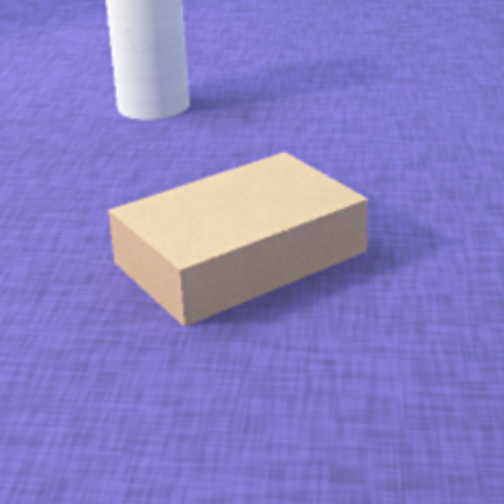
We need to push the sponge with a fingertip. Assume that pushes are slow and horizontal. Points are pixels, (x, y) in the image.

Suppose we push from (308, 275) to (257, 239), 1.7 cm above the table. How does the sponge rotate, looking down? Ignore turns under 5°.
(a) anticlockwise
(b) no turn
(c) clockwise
b
